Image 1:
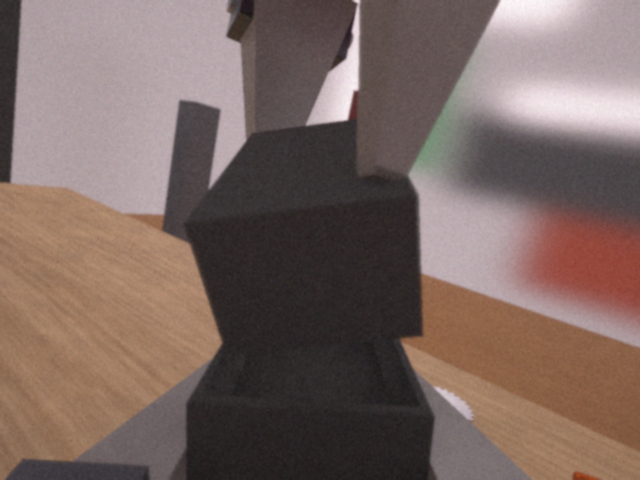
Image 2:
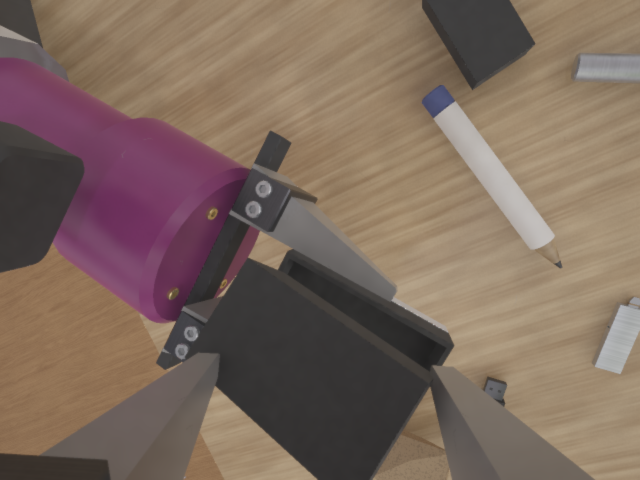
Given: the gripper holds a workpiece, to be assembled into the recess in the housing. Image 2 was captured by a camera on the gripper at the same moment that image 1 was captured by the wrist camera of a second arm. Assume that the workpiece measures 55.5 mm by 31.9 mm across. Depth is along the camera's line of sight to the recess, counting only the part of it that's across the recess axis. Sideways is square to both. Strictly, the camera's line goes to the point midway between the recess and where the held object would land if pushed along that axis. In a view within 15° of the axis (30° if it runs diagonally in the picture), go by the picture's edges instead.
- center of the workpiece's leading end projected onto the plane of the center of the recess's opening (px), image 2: [332, 346]
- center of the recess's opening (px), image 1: [315, 330]
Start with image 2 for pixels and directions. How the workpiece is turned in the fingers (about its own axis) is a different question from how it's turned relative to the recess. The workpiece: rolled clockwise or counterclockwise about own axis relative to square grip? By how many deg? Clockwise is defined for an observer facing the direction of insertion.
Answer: clockwise, 31 degrees
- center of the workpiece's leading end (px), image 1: [324, 260]
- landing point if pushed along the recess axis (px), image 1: [320, 335]
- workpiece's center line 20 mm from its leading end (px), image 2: [299, 368]
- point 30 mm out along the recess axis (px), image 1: [322, 202]
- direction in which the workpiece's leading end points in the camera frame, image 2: [0.33, 0.23, 0.92]
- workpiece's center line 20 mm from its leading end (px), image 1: [311, 173]
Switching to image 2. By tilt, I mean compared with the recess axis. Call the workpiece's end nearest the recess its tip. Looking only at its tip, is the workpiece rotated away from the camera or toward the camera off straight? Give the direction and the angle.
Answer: Away from the camera, 14°
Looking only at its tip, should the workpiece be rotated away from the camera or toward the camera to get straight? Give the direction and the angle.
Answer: Toward the camera, 14°
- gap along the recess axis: 17.4 mm
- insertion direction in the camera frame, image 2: [0.17, -0.08, 0.98]
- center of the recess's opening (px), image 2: [340, 346]
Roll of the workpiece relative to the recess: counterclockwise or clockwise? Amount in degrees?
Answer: clockwise, 1 degree
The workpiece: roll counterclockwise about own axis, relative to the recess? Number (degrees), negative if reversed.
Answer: -1
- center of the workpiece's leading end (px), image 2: [324, 365]
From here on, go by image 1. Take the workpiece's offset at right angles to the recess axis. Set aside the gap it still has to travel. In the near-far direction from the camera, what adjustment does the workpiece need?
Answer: Move it farther from the camera.
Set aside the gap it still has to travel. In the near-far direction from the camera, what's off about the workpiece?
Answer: It's too near the camera.
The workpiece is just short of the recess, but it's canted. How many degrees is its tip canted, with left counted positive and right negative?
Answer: -11°
